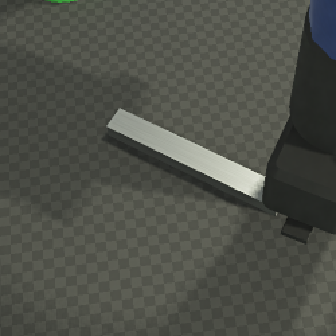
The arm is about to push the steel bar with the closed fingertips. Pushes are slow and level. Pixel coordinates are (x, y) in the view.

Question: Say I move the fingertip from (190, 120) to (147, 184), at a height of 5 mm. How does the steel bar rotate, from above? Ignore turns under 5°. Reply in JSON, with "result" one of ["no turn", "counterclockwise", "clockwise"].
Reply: {"result": "counterclockwise"}
